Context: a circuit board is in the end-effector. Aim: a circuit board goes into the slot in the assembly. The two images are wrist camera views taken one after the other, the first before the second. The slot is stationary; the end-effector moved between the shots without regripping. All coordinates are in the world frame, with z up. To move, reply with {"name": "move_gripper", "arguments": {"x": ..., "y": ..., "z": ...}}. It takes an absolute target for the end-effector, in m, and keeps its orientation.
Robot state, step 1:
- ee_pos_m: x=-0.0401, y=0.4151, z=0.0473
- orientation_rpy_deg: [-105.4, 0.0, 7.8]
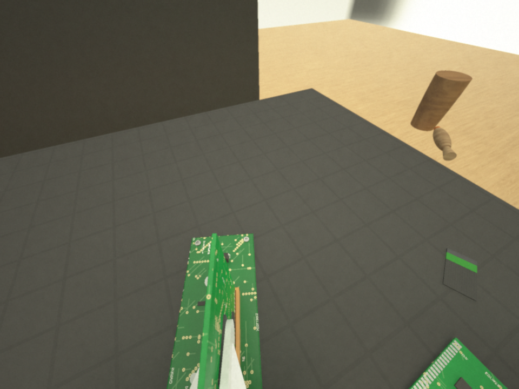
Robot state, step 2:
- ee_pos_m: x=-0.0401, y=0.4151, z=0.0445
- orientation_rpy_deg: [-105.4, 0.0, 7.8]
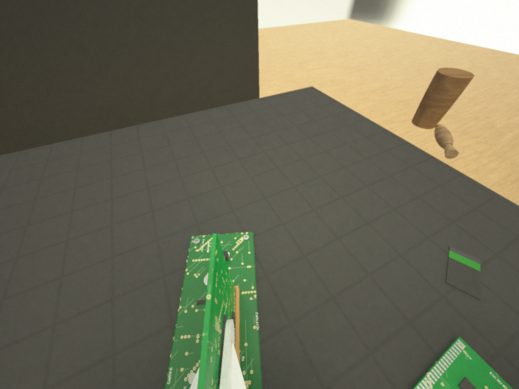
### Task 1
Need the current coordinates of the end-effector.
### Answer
x=-0.0401, y=0.4151, z=0.0445
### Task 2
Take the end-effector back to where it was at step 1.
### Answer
{"name": "move_gripper", "arguments": {"x": -0.0401, "y": 0.4151, "z": 0.0473}}
